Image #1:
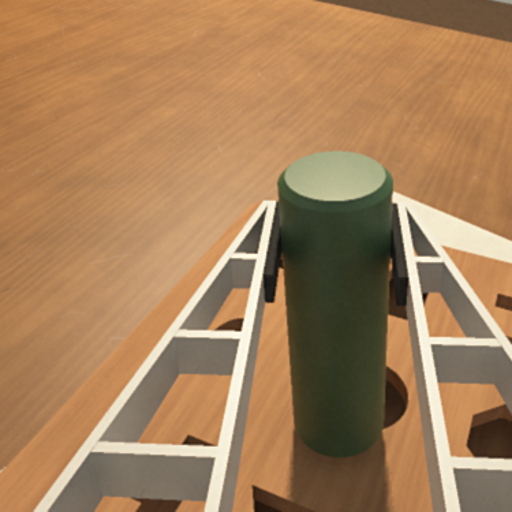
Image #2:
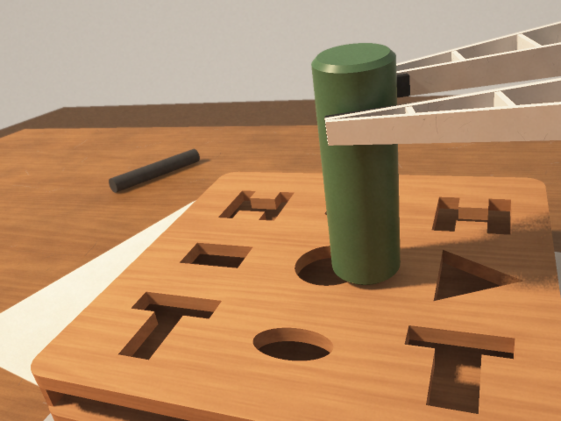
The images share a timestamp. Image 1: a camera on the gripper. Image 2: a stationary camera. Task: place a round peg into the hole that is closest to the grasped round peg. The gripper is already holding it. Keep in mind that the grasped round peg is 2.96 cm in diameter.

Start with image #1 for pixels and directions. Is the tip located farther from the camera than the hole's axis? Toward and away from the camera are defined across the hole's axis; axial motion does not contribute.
no

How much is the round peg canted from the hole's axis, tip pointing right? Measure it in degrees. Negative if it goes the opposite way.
4

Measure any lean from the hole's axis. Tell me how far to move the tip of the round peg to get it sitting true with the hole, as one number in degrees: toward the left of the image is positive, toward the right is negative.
4°

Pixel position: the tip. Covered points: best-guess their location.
(338, 422)

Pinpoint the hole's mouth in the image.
(361, 392)

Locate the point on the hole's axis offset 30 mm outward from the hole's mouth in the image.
(369, 328)

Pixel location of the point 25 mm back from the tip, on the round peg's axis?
(337, 367)

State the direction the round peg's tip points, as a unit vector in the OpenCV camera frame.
[0.05, 0.86, 0.51]

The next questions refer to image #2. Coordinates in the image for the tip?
(366, 266)

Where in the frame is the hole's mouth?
(330, 264)

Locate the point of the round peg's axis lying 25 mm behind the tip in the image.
(363, 218)

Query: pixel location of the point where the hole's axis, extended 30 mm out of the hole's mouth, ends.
(323, 206)

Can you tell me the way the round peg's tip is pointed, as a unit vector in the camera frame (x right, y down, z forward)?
[0.13, 0.84, 0.52]

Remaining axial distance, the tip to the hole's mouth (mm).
2.5 mm

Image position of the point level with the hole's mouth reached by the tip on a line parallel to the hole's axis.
(366, 270)

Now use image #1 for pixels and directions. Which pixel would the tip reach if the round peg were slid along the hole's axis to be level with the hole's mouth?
(338, 427)

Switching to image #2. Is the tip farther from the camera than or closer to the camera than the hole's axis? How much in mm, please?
7.4 mm closer

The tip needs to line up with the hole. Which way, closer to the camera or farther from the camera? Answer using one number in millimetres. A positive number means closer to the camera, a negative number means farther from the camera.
-7.4
